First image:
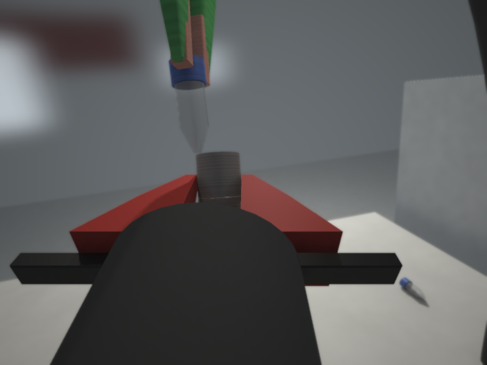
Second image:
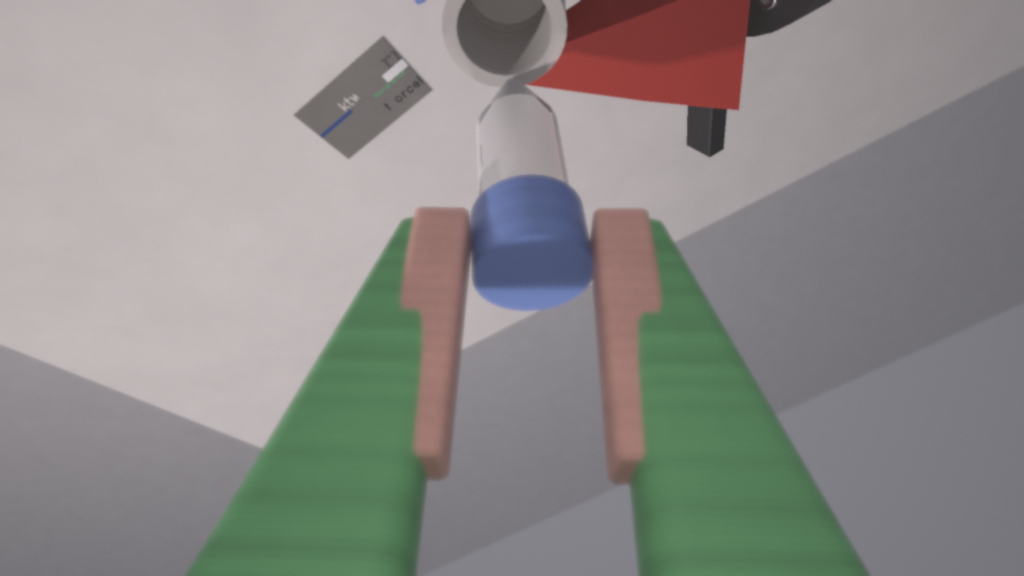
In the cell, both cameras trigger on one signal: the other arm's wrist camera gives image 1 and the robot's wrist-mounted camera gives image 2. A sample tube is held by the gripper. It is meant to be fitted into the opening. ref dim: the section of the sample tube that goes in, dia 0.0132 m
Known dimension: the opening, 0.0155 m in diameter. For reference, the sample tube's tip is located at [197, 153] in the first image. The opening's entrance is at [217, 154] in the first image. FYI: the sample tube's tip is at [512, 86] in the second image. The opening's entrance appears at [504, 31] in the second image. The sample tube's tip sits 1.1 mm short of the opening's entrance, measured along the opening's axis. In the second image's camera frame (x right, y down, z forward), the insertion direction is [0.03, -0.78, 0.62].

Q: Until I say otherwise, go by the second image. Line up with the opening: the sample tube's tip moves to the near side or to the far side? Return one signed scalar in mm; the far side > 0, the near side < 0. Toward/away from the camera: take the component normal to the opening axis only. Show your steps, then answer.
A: The second image: tip at [512, 86], opening at [504, 31]
The first image: tip at [197, 153], opening at [217, 154]
Let g be the gap along the axis, d the offset away from the second image's camera, and s the offset to the right in the second image
s ≈ 2.0 mm
In the second image it looks 8.6 mm out along the axis: 0.45 g + 0.89 d - 0.02 s = 8.6
In the first image it looks 1.0 mm out along the axis: 0.99 g - 0.04 d + 0.12 s = 1.0
Solving: g = 1.1 mm, d = 9.1 mm
Answer: -9.1
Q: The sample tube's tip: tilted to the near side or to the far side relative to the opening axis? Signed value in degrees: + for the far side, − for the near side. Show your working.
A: If it were straight, the sample tube would be seen about 32° from end-on
It's seen about 34° from end-on
Its back end leans 34 - 32 = 2° to the far side, so its tip points to the near side
Answer: -2
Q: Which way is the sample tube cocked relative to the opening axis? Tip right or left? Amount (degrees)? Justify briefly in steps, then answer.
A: Tip at [512, 86]
30 mm back along its center line: [526, 210]
If it were straight, that would be at [506, 205]
The difference has a component of 20.4 px right
At about 7.07 px/mm, that's 20.4 / 7.07 = 2.9 mm
Its back end leans asin(2.9 / 30) = 6° that way, so its tip points left
Answer: 6° left
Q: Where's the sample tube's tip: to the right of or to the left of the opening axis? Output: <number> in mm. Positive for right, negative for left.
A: 2.0
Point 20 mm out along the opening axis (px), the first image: [215, 111]
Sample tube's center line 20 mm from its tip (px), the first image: [192, 110]
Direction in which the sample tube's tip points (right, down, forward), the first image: [0.11, 0.99, 0.06]
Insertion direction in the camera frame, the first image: [0.06, 1.00, -0.02]
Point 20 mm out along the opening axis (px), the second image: [498, 102]
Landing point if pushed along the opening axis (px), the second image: [512, 83]
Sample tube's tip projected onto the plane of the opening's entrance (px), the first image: [197, 156]
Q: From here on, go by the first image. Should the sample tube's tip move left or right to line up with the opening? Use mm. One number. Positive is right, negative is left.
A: 9.2
